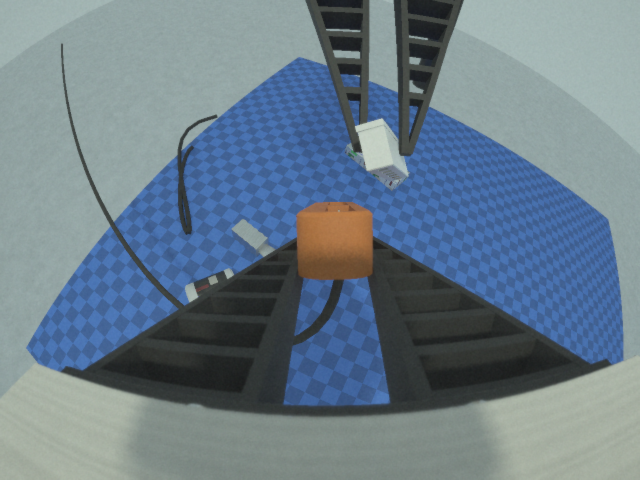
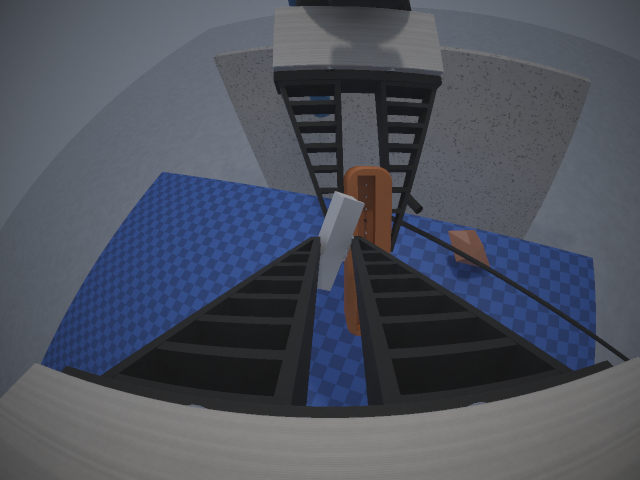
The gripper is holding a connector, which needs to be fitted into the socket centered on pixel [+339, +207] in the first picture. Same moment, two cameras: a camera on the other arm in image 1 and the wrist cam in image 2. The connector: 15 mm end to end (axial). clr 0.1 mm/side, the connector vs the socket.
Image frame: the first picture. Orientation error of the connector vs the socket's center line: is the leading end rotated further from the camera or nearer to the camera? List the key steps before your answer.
If it were straight, the connector would be seen about 93° from end-on
It's seen about 98° from end-on
Its rear end leans 98 - 93 = 5° further from the camera, so its leading end points nearer to the camera
Answer: Nearer
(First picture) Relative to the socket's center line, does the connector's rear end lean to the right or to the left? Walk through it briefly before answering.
Leading end at x=391, y=174
10 mm back along its center line: x=385, y=148
If it were straight, that would be at x=390, y=147
The difference has a component of 5.3 px to the left
At about 2.71 px/mm, that's 5.3 / 2.71 = 2.0 mm
Its rear end leans asin(2.0 / 10) = 12° that way, so its leading end points to the right
Answer: Left
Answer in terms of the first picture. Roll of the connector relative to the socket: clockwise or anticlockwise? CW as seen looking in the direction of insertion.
Clockwise
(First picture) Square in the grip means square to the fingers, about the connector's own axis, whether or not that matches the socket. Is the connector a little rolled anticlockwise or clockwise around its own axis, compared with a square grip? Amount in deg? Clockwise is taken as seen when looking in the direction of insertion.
22° clockwise
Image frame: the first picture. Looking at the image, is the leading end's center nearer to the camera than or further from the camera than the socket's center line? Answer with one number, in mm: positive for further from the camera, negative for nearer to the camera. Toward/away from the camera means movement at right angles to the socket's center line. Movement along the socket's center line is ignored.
7.6
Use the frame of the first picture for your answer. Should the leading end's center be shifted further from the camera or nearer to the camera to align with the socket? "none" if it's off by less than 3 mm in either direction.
Nearer
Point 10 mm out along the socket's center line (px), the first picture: x=338, y=178
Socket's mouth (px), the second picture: x=366, y=216
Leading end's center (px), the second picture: x=328, y=234
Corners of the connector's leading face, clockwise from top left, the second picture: x=334, y=190, x=352, y=196, x=322, y=273, x=306, y=270
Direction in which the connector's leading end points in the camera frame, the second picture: [-0.23, -0.36, 0.91]
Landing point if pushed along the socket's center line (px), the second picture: x=327, y=228
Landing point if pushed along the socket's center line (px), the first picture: x=391, y=206
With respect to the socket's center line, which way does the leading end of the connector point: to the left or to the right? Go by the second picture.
Left
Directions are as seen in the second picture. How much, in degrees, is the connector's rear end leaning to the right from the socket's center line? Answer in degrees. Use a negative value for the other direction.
11
